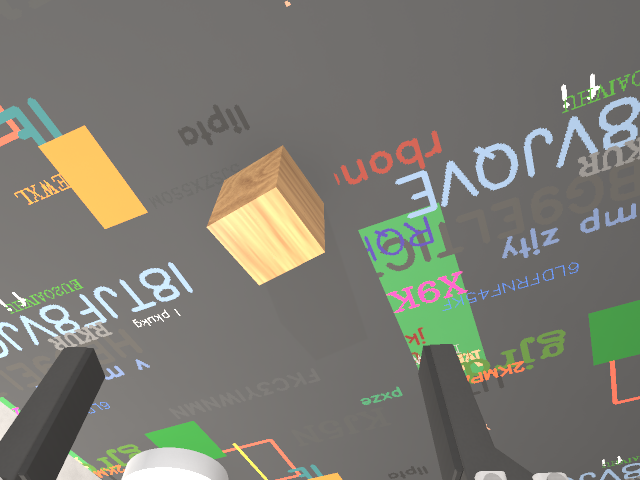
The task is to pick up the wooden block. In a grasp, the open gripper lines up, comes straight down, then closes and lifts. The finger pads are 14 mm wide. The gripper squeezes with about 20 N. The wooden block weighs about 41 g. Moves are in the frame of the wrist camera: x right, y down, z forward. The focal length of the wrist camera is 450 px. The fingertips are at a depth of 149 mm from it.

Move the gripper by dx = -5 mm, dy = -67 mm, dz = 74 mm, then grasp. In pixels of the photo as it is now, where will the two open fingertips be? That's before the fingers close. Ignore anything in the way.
[163, 186] and [376, 185]

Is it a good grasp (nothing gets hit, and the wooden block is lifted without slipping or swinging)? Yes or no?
Yes

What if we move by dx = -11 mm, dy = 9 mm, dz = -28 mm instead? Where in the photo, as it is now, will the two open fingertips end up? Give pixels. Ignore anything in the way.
[7, 425] and [402, 422]

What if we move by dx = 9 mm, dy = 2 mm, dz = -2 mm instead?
[125, 368] and [448, 366]

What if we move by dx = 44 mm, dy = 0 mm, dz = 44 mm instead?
[253, 333] and [499, 331]

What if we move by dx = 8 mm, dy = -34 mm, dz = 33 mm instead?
[159, 254] and [421, 252]

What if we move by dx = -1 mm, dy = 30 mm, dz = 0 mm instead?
[97, 452] and [417, 449]

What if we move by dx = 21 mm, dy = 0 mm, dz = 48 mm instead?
[200, 331] and [443, 330]

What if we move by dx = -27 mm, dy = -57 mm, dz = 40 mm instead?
[82, 199] and [335, 197]
